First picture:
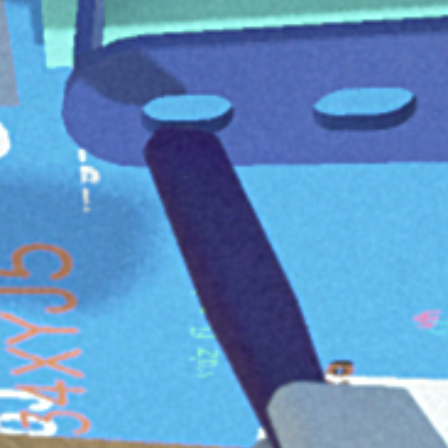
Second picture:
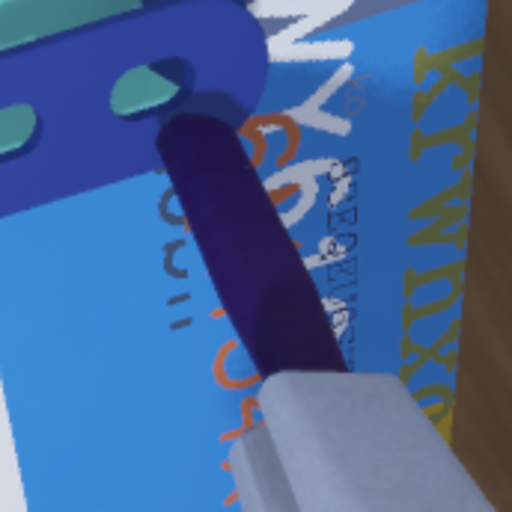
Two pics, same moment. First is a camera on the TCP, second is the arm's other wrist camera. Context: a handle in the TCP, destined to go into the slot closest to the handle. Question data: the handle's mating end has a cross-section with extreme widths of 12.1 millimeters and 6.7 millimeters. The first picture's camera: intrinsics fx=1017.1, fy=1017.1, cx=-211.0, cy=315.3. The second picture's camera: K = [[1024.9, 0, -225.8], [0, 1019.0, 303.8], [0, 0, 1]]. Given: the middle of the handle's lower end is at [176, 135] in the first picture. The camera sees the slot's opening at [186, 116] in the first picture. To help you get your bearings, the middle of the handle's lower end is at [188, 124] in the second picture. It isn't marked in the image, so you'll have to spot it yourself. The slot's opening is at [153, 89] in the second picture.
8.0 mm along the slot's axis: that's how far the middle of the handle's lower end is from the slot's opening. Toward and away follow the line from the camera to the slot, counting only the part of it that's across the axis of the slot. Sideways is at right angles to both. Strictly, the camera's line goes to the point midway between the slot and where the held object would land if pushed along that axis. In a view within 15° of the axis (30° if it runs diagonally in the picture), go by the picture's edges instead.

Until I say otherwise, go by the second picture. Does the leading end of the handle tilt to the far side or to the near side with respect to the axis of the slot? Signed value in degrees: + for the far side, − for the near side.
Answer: 2
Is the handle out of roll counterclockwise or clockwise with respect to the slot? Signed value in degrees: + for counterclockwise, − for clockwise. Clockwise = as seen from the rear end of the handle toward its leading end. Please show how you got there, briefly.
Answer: Across its leading end, its midline runs from [165, 123] to [210, 124]
Matched to the slot, that would run from [164, 128] to [211, 119]
So it's rolled about 14° clockwise
=> -14
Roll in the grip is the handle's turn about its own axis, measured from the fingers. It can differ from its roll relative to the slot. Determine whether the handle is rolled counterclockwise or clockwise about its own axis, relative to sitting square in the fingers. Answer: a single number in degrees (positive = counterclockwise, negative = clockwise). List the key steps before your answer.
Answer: Across its leading end, its midline runs from [165, 123] to [210, 124]
Square in the fingers, that would run from [165, 123] to [210, 124]
So it's rolled about 0°
=> 0
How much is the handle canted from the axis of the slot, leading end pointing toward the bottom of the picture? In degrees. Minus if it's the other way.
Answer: -18
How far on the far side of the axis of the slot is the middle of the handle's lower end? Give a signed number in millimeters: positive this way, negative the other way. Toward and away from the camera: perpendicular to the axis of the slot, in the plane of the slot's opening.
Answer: 3.9
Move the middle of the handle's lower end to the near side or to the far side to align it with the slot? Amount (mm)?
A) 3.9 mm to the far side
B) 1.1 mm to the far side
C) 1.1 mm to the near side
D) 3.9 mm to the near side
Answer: D
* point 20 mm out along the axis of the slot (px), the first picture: [184, 208]
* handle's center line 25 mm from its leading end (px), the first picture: [218, 233]
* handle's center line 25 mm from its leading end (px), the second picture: [234, 222]
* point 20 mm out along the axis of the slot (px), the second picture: [217, 130]
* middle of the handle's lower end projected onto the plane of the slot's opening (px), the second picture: [164, 108]
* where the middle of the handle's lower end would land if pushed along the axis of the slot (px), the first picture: [177, 99]
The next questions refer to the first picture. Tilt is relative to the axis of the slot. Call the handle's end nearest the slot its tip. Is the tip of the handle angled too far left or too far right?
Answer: Too far left
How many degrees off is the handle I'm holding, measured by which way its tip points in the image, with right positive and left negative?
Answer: -14°
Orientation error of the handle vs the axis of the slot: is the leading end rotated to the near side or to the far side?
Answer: far side
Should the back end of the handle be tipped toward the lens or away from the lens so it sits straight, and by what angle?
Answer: Away from the lens, 11°
